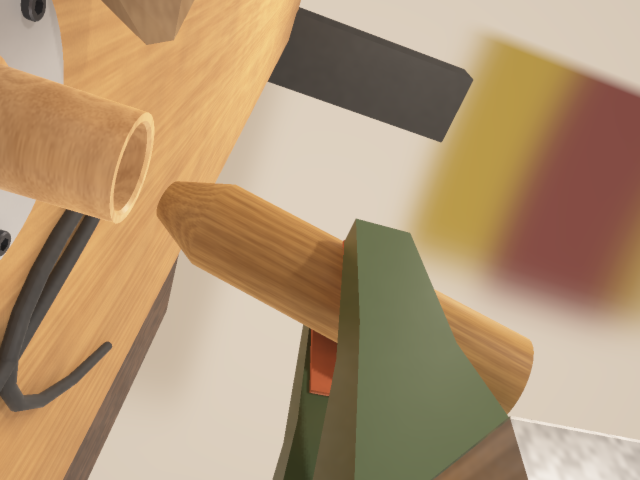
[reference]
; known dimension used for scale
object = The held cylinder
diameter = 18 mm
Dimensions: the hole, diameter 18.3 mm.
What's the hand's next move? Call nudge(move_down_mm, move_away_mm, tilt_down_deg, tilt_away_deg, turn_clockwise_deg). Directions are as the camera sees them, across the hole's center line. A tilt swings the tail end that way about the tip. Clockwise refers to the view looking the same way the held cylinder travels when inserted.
nudge(-3.9, 0.7, -11, 12, 0)
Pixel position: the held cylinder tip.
(169, 199)
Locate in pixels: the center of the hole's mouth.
(133, 168)
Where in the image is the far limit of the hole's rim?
(144, 172)
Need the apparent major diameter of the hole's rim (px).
91 px
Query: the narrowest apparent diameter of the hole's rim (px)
25 px
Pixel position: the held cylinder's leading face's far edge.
(176, 202)
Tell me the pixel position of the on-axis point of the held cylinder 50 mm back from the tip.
(391, 318)
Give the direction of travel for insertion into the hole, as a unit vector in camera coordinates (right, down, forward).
[-0.95, -0.29, -0.14]
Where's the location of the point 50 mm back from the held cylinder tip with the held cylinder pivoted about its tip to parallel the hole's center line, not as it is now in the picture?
(398, 270)
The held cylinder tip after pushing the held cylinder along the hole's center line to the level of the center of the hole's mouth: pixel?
(127, 187)
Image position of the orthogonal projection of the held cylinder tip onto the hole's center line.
(175, 181)
